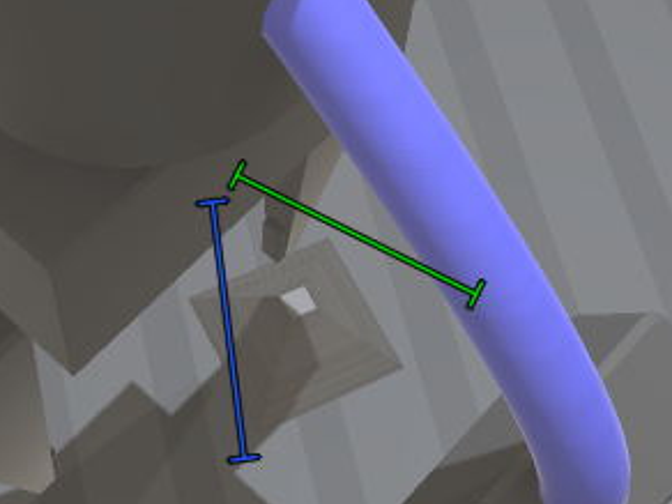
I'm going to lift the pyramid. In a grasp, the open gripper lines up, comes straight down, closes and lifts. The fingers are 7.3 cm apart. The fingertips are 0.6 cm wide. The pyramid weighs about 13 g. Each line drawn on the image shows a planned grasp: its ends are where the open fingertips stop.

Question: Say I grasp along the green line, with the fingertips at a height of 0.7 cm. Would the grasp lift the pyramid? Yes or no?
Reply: No
